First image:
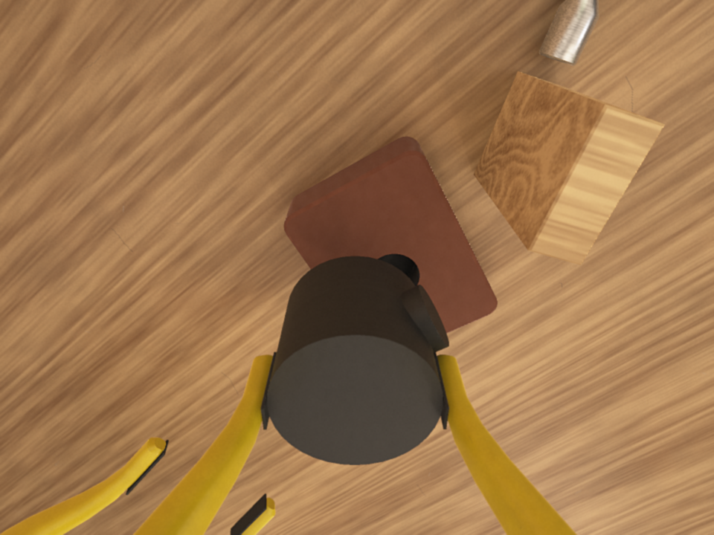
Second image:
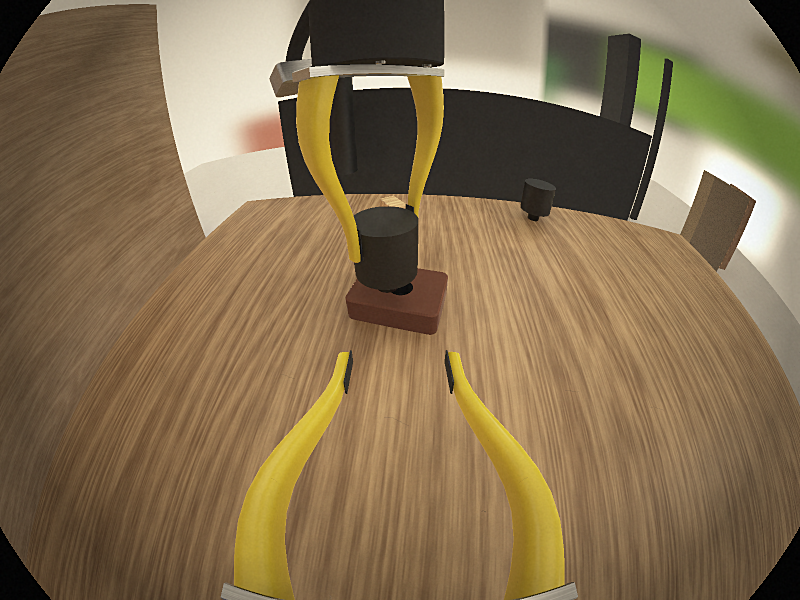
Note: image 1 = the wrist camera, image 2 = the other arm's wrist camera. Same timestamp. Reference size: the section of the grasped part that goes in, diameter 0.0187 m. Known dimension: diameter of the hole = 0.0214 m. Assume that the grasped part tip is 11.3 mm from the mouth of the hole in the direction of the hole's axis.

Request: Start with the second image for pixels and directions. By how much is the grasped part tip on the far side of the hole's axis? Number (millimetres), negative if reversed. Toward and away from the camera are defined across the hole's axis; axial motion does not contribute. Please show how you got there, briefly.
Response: The second image: tip at x=387, y=285, hole at x=400, y=287
The first image: tip at x=355, y=292, hole at x=393, y=277
Let g be the gap along the axis, d the offset away from the second image's camera, and s the offset to the right in the second image
s ≈ -11.3 mm
In the second image it looks 1.5 mm out along the axis: 0.77 g + 0.64 d + 0.02 s = 1.5
In the first image it looks 3.9 mm out along the axis: 0.5 g - 0.54 d + 0.68 s = 3.9
Solving: g = 11.3 mm, d = -10.9 mm
Answer: -10.9
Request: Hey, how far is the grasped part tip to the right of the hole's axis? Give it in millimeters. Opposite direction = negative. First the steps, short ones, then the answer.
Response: Tip at x=387, y=285, hole at x=400, y=287
Gap along the axis ≈ 11.3 mm
Pushed straight in, it lands at x=387, y=296
Its miss has a component of 13.2 px to the left
Scale that way ≈ 1.17 px/mm
Offset = 13.2 / 1.17 = 11.3 mm
Answer: -11.3
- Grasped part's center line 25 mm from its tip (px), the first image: x=355, y=331
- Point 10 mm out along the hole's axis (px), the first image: x=395, y=289
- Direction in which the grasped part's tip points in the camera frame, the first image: [0.00, -0.48, 0.88]
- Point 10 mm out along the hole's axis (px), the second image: x=400, y=278
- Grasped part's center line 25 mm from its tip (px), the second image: x=385, y=260
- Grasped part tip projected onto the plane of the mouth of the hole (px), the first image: x=355, y=278
